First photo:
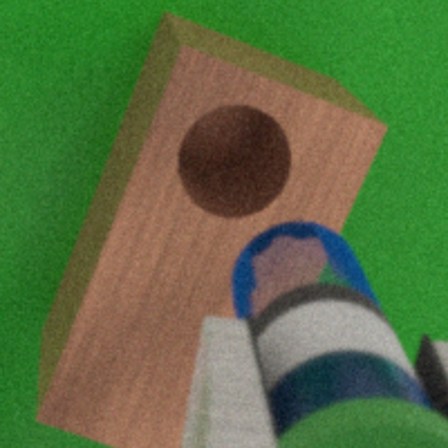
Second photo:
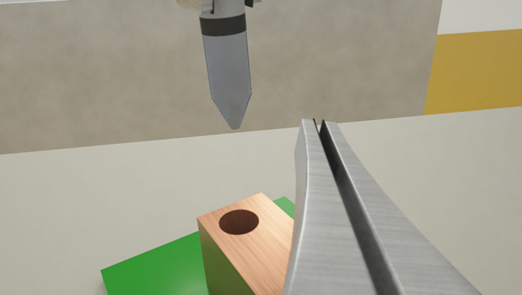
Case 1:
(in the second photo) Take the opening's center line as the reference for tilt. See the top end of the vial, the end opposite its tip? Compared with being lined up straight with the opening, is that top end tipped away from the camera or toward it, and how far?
Toward the camera, 2 degrees.

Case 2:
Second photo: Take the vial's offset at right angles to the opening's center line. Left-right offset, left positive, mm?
-2 mm

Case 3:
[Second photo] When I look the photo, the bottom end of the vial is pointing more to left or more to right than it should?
right

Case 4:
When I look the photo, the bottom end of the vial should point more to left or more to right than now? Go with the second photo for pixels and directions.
left
